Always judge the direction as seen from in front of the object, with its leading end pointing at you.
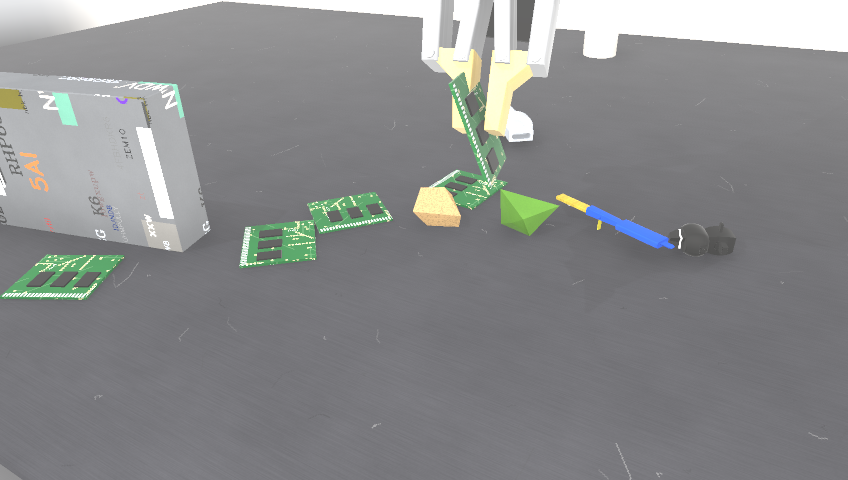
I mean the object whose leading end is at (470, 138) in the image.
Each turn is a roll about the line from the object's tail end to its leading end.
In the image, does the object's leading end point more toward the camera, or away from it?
toward

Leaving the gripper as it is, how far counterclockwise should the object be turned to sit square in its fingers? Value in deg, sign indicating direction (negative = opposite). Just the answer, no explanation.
-21.9

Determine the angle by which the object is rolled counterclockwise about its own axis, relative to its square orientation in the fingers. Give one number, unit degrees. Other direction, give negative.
21.9
